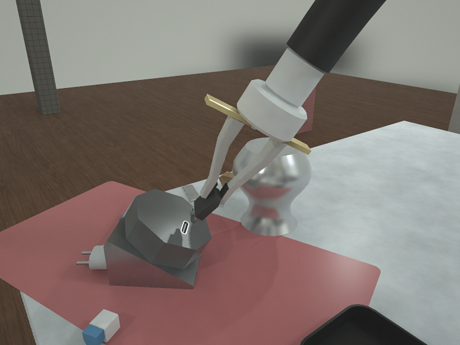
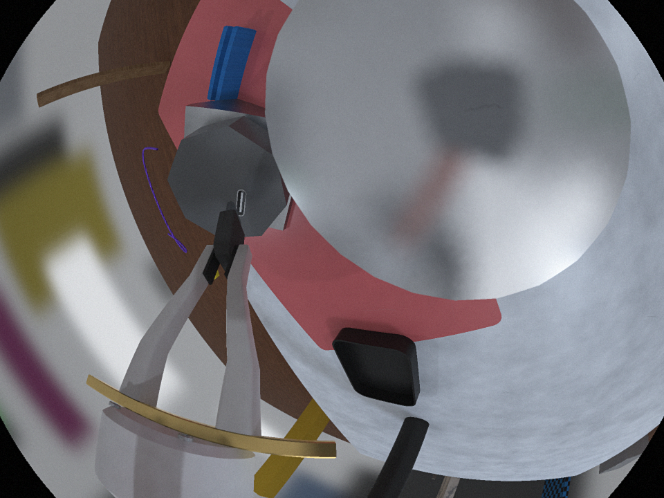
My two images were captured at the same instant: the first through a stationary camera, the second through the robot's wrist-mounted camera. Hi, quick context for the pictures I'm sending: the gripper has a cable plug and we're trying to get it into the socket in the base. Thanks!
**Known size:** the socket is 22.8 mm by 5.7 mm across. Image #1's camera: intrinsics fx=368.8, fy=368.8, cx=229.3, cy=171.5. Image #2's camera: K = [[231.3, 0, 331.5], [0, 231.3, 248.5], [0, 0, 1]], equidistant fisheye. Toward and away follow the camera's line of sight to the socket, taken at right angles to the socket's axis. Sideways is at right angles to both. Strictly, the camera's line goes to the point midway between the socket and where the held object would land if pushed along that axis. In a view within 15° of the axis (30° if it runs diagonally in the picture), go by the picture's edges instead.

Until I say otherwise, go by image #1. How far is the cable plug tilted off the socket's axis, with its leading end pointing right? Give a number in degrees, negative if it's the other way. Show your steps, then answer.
Leading end at (192, 216)
30 mm back along its center line: (209, 200)
If it were straight, that would be at (205, 196)
The difference has a component of 5.9 px right
At about 0.93 px/mm, that's 5.9 / 0.93 = 6.3 mm
Its back end leans asin(6.3 / 30) = 12° that way, so its leading end points left
Answer: -12

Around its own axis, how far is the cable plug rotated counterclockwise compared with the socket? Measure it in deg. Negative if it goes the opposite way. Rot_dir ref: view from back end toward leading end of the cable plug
18

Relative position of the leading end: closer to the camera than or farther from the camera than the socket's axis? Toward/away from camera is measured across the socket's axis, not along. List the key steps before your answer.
Image #1: leading end at (192, 216), socket at (184, 227)
Image #2: leading end at (234, 213), socket at (240, 203)
Let g be the gap along the axis, d the offset away from image #1's camera, and s the offset to the right in image #1
s ≈ -0.4 mm
In image #1 it looks 14.4 mm out along the axis: 0.84 g + 0.55 d = 14.4
In image #2 it looks 8.1 mm out along the axis: 0.62 g - 0.77 d - 0.14 s = 8.1
Solving: g = 15.7 mm, d = 2.2 mm
Answer: farther
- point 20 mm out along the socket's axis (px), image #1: (193, 214)
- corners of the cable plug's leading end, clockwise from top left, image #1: (189, 208), (193, 210), (194, 224), (190, 222)
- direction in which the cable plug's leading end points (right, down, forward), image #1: [-0.68, 0.61, 0.41]
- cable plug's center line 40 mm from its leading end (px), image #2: (227, 261)
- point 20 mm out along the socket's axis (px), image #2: (232, 219)
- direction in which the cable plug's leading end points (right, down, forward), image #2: [-0.18, -0.78, 0.60]
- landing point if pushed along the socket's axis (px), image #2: (241, 200)
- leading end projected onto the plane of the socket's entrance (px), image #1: (185, 226)
